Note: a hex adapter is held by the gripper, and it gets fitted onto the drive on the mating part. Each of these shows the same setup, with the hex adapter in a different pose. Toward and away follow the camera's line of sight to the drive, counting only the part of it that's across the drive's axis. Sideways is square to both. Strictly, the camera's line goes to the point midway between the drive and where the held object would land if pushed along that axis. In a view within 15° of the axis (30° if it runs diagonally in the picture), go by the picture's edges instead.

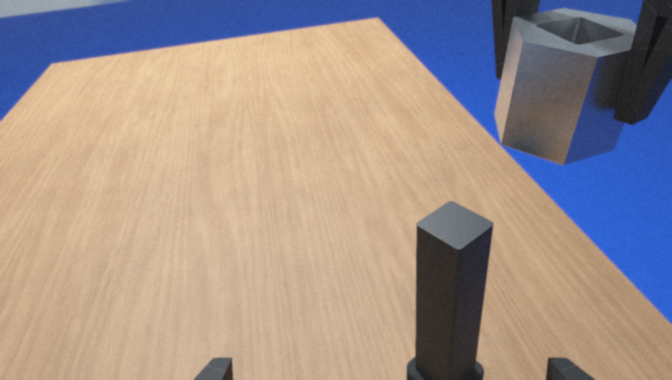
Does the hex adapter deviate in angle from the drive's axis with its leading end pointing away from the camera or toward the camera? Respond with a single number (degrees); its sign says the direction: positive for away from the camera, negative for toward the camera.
2
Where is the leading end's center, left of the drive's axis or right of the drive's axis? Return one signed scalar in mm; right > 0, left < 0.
18.6
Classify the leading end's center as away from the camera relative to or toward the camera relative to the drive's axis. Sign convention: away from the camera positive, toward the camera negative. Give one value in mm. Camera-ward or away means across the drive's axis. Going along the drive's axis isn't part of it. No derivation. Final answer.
28.9
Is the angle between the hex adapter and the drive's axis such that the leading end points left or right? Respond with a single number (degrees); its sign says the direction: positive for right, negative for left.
-4
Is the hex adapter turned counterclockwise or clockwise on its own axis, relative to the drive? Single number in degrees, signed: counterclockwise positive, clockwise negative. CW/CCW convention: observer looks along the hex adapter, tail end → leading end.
-18
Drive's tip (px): (454, 223)
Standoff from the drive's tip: 9.8 mm

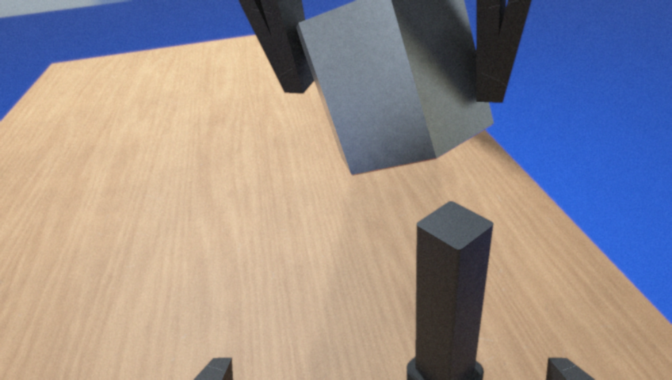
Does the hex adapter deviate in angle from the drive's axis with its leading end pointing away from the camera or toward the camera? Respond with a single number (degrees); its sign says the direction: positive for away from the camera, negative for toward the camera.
-14
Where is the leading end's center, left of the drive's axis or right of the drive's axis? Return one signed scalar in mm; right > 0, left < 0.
-9.0
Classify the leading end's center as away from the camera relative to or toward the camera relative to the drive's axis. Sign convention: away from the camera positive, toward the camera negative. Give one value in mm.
-9.9
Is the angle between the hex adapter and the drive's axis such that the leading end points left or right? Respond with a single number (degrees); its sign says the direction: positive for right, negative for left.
17
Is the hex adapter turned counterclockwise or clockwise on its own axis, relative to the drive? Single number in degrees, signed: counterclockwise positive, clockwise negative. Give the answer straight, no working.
1
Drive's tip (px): (454, 223)
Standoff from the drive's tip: 26.6 mm

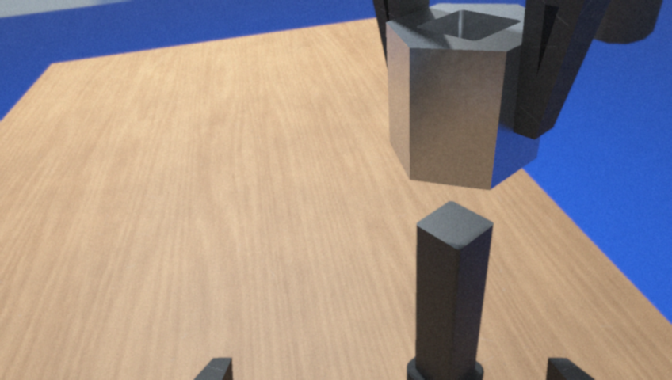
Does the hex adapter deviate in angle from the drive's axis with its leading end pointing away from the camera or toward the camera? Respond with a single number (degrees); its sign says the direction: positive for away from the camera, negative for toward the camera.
0
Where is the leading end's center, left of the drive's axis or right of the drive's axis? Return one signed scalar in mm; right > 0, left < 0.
0.0
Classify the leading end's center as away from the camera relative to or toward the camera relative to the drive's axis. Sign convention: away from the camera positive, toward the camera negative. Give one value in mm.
0.0
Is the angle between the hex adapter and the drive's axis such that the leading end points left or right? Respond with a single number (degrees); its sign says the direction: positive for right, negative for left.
0
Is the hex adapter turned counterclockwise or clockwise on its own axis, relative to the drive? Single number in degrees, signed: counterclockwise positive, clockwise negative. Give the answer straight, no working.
0
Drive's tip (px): (454, 223)
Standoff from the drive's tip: 19.2 mm

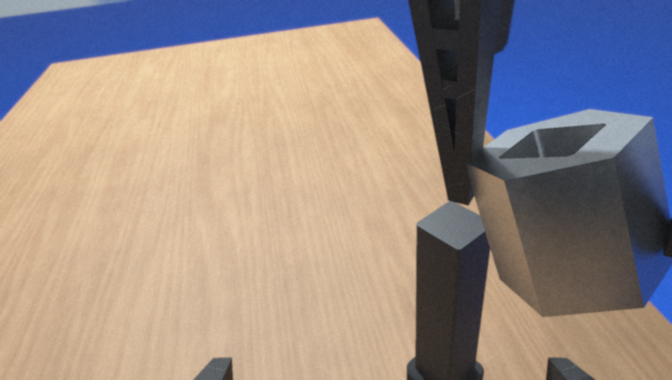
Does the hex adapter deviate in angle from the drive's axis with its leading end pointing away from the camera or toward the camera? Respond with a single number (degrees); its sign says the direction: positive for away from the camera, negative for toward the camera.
-10
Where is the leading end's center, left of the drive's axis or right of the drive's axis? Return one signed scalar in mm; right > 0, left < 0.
25.4
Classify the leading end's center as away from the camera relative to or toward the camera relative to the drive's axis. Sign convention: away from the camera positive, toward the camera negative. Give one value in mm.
-13.1
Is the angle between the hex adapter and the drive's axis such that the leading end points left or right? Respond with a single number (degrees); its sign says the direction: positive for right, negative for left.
21
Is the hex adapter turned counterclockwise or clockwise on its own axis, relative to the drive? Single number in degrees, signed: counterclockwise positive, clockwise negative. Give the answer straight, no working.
4
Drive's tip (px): (454, 223)
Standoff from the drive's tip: 5.0 mm

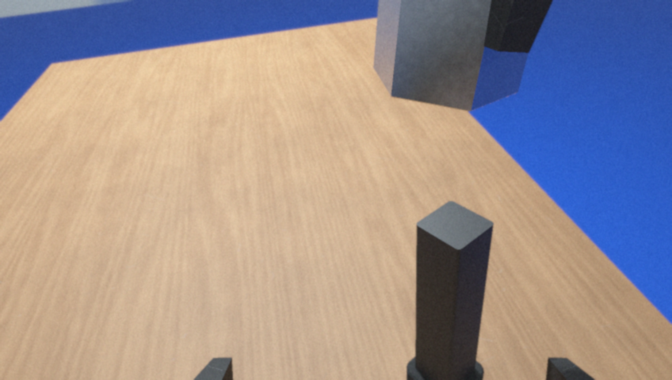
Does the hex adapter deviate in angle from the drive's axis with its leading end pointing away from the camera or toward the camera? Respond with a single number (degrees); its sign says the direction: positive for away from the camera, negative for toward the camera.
-2
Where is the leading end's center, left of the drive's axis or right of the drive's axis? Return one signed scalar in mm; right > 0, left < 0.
-4.1
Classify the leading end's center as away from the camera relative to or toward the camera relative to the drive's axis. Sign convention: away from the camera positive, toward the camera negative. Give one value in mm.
6.9
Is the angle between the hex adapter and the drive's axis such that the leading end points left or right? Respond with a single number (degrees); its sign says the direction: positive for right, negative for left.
-7
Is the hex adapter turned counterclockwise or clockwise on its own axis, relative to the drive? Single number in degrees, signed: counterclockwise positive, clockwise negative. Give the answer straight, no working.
0
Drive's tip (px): (454, 223)
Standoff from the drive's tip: 31.4 mm

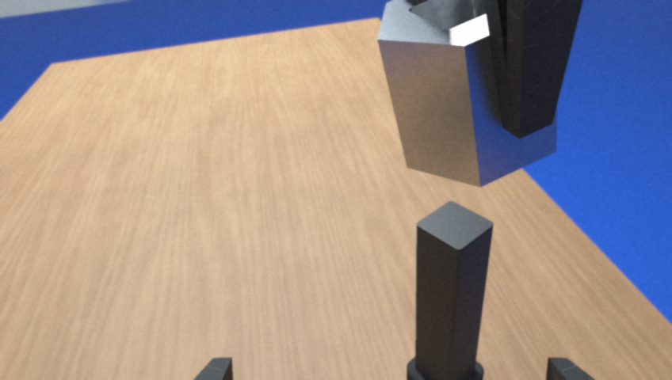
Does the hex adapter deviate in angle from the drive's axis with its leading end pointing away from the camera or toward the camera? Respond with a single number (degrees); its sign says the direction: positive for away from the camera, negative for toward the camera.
7
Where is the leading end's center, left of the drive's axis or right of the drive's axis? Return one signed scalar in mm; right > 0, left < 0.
3.1
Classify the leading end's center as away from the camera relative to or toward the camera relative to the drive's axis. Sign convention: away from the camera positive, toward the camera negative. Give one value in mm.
-4.4
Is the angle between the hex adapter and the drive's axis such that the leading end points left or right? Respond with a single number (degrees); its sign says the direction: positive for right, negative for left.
9
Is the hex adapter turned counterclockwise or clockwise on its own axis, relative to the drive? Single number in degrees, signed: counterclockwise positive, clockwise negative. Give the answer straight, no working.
-21
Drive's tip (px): (454, 223)
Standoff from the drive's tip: 25.0 mm
